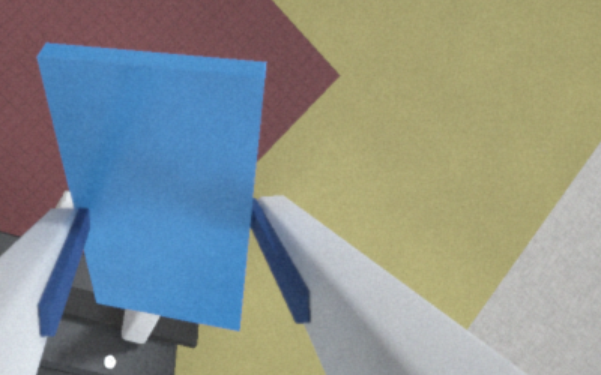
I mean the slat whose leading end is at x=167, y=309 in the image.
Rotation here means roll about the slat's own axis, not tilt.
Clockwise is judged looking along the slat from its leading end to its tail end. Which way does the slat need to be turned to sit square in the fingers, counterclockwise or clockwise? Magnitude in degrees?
Clockwise, 15 degrees
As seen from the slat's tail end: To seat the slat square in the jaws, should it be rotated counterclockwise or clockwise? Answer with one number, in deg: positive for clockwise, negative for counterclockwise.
-15
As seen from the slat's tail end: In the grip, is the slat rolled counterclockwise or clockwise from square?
Clockwise
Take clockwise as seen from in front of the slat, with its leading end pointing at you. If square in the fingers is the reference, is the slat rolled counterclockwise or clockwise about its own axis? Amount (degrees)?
Counterclockwise, 15 degrees
